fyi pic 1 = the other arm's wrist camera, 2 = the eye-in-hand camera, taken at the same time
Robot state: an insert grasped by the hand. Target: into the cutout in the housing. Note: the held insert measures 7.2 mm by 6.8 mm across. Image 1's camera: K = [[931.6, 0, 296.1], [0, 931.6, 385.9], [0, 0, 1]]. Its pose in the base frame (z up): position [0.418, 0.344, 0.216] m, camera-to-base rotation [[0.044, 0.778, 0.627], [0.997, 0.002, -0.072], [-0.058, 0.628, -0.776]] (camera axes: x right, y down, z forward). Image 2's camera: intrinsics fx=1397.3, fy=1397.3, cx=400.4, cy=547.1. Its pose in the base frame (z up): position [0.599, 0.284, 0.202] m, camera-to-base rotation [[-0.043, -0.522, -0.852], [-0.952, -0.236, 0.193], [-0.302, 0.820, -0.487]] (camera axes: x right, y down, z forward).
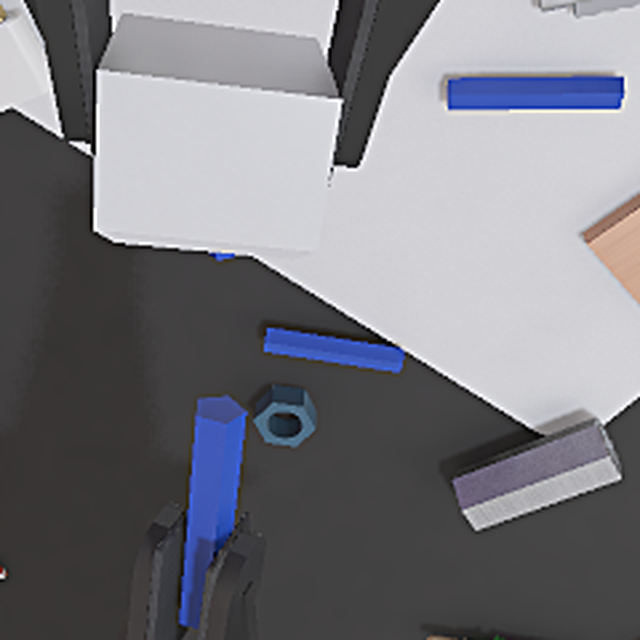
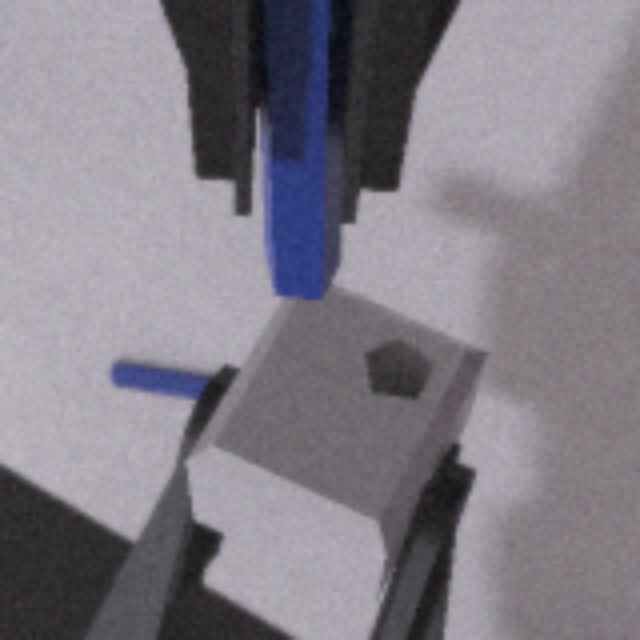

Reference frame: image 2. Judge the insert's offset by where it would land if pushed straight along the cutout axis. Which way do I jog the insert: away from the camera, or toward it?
away
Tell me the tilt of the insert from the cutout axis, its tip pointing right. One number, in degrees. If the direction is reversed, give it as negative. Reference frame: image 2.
1
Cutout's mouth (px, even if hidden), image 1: (175, 189)
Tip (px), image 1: (219, 409)
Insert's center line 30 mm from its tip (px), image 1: (203, 571)
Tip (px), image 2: (301, 270)
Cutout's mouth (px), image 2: (398, 368)
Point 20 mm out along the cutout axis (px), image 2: (415, 273)
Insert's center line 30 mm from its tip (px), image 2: (301, 51)
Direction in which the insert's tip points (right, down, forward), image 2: [-0.07, 0.36, 0.93]
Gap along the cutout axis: 27.4 mm
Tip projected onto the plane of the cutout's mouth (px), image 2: (297, 403)
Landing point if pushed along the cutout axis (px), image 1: (240, 224)
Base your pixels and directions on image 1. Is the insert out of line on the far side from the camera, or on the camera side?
On the camera side, 9.1 mm.
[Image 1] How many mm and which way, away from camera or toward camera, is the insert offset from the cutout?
9.1 mm toward the camera.
